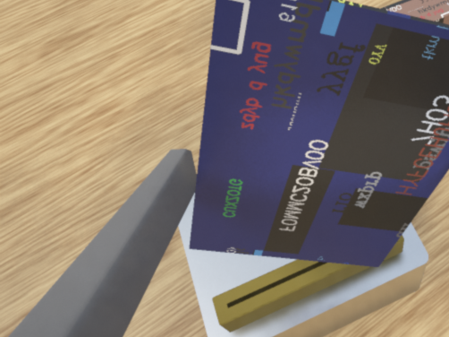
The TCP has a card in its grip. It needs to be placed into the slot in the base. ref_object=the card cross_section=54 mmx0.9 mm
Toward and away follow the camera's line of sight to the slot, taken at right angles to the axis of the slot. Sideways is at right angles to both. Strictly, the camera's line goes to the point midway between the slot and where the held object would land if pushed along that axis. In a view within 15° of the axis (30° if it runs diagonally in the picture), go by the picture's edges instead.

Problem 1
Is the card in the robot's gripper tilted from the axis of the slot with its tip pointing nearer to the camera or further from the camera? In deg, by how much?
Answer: 1 deg nearer
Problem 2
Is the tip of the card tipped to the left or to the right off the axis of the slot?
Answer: Left
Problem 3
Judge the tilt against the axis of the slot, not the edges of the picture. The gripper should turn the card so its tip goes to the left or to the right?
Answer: So the tip goes to the right.
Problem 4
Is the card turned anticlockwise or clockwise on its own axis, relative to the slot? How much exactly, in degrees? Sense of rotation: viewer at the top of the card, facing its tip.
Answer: 23 deg clockwise
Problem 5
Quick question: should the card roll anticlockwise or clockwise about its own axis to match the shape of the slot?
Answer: Anticlockwise
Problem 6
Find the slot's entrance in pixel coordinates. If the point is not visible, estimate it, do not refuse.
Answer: (310, 268)
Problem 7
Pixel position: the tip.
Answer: (288, 257)
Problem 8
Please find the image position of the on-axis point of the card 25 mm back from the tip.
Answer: (307, 211)
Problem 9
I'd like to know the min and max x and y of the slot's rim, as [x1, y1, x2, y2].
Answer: [229, 231, 386, 307]
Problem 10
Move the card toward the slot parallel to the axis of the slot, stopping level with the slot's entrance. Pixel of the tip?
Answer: (296, 274)
